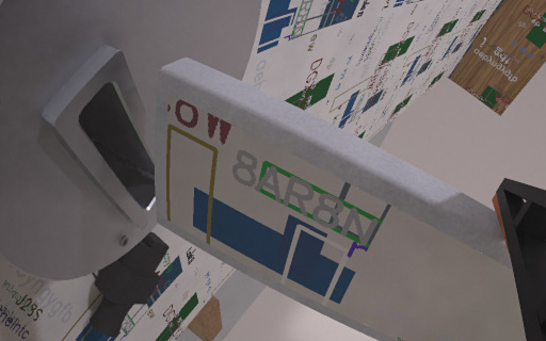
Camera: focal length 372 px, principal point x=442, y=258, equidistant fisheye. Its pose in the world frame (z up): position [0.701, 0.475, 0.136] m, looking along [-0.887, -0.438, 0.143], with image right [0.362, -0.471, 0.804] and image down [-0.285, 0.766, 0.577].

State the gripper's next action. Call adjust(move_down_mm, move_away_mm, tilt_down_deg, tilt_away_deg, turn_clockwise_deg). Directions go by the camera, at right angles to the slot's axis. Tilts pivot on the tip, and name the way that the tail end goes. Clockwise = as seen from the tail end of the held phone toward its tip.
adjust(7.3, 0.3, 0, 0, -26)
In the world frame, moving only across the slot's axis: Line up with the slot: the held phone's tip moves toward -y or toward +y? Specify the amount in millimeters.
6.8 mm +y
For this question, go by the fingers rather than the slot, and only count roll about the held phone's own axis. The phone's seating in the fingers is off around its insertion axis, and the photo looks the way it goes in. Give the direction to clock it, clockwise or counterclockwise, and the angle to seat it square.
clockwise, 12°
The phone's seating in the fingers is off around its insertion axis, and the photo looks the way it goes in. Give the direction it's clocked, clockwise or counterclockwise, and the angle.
counterclockwise, 12°
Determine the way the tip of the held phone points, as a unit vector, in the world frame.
[0.00, 0.16, -0.99]
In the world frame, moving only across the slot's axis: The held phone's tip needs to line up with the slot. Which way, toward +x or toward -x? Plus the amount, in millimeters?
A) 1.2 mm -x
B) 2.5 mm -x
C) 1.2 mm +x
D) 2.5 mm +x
B
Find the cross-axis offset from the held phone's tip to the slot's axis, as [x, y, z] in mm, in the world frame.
[-2.5, 6.8, 1.1]
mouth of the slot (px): x=129, y=157
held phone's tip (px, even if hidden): x=165, y=147
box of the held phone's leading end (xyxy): [156, 58, 185, 221]
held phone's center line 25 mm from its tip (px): x=233, y=184
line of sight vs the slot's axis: 52°
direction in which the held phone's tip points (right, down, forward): [-0.87, -0.45, -0.21]
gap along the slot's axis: 10.7 mm
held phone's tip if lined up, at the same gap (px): x=153, y=171
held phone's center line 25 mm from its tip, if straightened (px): x=233, y=184
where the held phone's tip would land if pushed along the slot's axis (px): x=140, y=134
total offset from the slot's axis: 7.3 mm
